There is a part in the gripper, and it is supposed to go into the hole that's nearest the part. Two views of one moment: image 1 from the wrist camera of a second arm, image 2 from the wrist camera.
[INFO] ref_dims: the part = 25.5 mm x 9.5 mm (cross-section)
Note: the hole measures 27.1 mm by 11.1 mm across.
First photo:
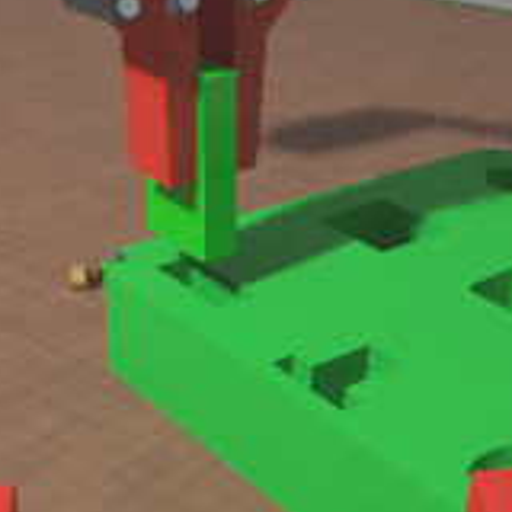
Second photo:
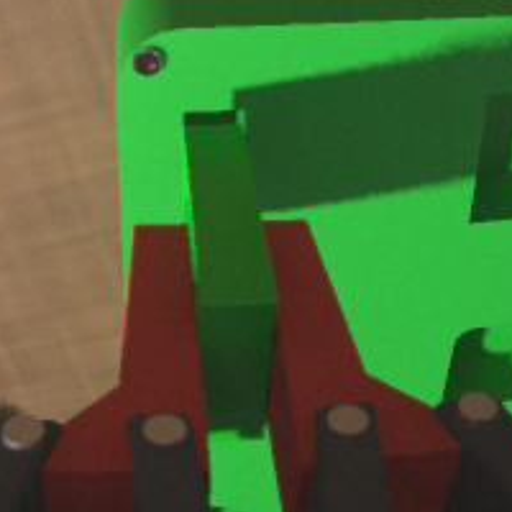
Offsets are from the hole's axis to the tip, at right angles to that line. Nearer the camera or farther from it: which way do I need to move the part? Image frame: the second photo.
Farther from it.
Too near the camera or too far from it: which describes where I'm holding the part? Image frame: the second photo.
Too near the camera.
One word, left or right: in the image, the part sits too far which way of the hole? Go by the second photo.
left
